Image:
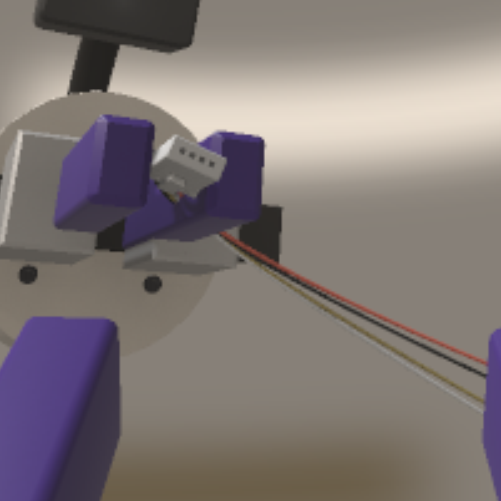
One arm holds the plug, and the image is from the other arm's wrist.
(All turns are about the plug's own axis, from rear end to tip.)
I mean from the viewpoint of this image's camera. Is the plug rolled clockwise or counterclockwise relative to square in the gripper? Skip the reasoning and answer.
Clockwise

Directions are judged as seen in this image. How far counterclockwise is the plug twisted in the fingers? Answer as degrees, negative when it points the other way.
-18

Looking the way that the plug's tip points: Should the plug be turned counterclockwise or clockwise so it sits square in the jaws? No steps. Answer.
Clockwise
